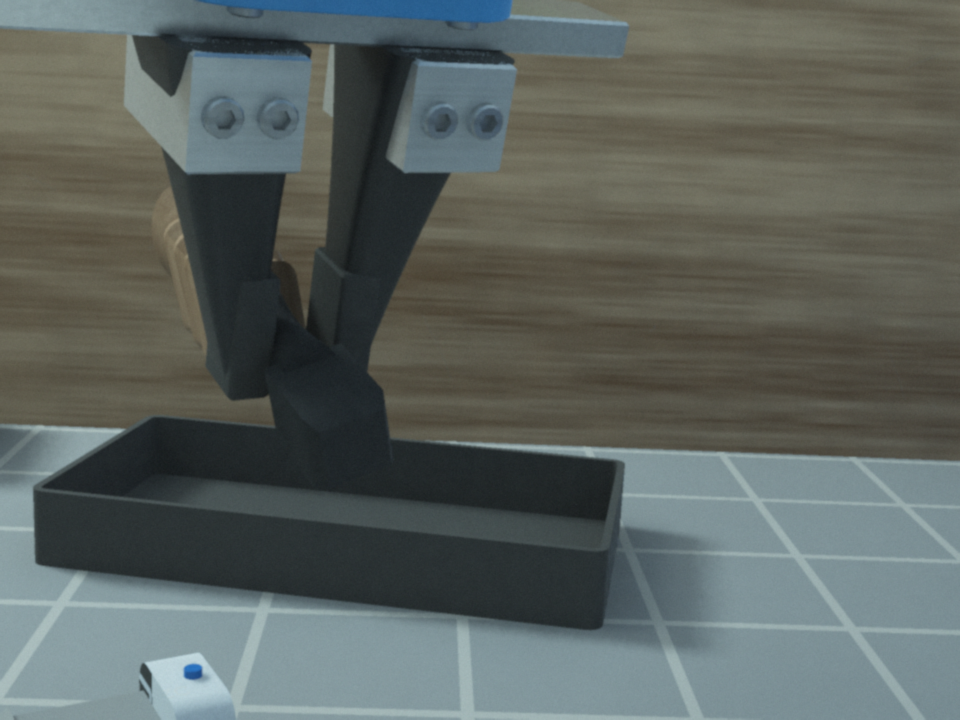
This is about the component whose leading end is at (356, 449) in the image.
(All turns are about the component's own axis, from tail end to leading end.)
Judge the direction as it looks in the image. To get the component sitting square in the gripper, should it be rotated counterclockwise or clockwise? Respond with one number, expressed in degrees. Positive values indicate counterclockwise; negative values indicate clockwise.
-15

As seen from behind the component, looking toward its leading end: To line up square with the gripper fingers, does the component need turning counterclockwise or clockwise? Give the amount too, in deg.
15° counterclockwise

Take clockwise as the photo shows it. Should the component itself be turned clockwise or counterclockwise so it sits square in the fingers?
Clockwise

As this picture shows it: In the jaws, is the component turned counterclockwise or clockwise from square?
Counterclockwise
